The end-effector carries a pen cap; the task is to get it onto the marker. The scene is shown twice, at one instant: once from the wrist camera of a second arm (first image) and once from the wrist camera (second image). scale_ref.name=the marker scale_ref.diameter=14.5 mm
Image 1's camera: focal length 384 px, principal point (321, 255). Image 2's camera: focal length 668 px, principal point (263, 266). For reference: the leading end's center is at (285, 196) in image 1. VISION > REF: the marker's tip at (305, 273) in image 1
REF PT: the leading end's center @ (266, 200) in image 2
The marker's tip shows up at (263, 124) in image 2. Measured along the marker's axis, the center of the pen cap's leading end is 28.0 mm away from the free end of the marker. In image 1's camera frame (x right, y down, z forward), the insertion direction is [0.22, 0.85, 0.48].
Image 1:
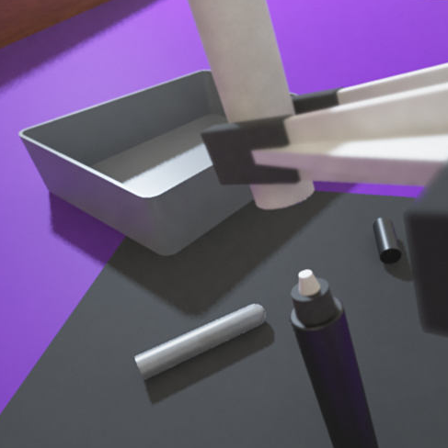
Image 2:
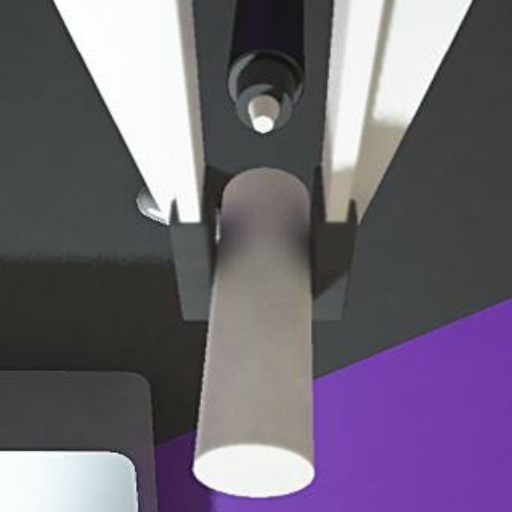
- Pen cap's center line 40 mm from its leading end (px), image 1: (239, 41)
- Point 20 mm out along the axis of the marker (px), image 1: (289, 219)
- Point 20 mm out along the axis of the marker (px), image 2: (259, 182)
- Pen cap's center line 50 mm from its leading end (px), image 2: (255, 431)
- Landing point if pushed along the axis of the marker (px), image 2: (270, 115)
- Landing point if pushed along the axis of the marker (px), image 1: (308, 277)
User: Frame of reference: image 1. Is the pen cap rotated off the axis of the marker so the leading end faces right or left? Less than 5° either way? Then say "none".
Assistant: none
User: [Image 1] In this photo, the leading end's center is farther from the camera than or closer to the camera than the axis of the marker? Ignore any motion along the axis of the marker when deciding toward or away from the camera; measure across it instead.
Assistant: Closer
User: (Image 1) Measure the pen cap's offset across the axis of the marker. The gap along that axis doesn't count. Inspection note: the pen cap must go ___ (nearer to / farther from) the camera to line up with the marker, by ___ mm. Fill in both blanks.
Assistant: Farther from, 2.9 mm
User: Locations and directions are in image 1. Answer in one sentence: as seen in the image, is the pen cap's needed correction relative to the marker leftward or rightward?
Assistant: Its needed correction is leftward.
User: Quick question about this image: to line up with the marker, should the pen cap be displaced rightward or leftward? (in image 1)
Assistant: It should be displaced leftward.
